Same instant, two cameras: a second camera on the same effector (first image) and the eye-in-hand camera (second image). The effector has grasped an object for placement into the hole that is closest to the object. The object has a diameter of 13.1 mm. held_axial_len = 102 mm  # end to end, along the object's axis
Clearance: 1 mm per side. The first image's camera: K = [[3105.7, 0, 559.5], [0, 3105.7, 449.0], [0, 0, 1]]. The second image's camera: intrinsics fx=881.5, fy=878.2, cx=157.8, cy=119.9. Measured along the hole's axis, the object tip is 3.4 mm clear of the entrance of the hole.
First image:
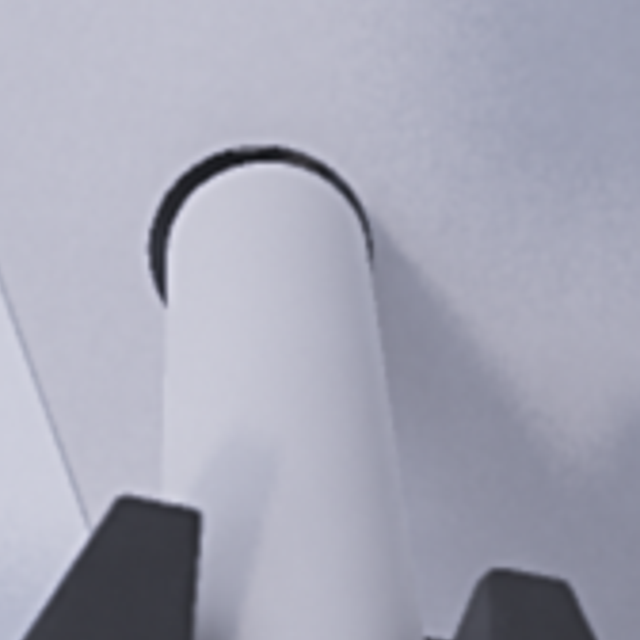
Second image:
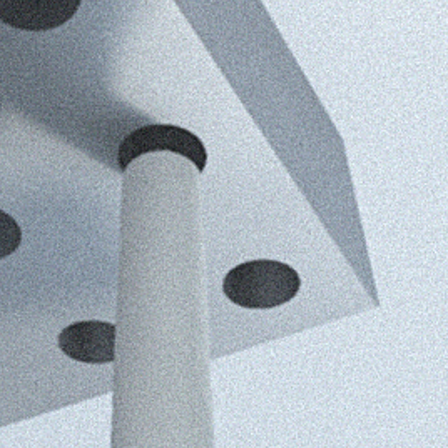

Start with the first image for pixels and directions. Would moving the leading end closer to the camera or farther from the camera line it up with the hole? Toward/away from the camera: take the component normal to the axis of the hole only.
Farther
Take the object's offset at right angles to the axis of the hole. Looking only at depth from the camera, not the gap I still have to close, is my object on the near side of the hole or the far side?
It's on the near side.
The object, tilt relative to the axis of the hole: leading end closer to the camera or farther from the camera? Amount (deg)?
0°
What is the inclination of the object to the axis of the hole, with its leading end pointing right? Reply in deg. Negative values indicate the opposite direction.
+1
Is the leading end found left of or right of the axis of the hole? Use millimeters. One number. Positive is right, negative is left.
+0.4
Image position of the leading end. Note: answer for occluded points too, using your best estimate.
(267, 253)
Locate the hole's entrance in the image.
(260, 251)
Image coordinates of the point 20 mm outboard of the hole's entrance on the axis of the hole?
(269, 360)
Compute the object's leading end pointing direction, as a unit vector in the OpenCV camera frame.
[-0.11, -0.39, 0.92]
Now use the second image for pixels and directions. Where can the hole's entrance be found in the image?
(162, 157)
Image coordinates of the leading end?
(161, 176)
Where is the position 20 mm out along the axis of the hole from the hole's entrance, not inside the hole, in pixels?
(161, 246)
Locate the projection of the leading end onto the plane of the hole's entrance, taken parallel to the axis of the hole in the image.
(161, 162)
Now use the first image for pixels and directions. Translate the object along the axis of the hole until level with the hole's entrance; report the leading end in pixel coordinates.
(265, 236)
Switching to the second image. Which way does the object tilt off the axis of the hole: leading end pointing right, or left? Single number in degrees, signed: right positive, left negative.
-1
